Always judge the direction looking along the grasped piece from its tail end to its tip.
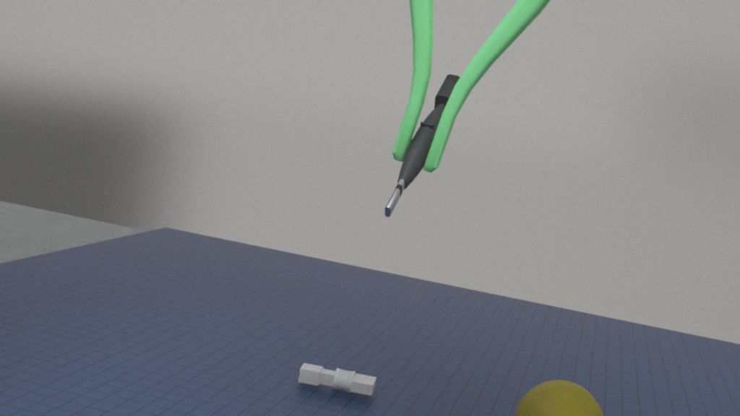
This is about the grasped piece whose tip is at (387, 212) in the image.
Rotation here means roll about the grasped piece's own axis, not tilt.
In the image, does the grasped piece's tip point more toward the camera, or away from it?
Toward
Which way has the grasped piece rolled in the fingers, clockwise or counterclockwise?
Clockwise
